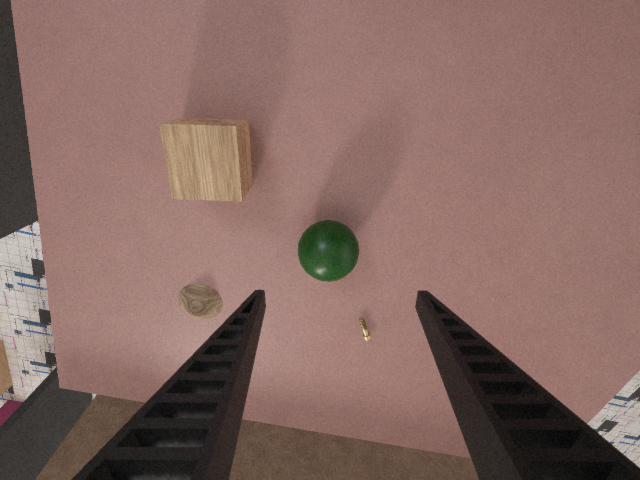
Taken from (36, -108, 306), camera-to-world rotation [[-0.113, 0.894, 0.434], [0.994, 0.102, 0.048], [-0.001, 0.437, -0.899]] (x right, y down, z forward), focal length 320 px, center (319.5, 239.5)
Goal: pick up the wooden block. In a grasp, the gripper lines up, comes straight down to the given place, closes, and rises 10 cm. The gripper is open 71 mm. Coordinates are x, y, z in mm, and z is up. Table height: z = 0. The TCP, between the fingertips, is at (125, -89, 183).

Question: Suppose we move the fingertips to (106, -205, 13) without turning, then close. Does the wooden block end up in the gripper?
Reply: No.

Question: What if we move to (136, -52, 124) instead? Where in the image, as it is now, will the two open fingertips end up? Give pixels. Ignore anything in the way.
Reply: (335, 263) and (443, 264)

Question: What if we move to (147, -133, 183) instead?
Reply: (172, 325) and (316, 326)
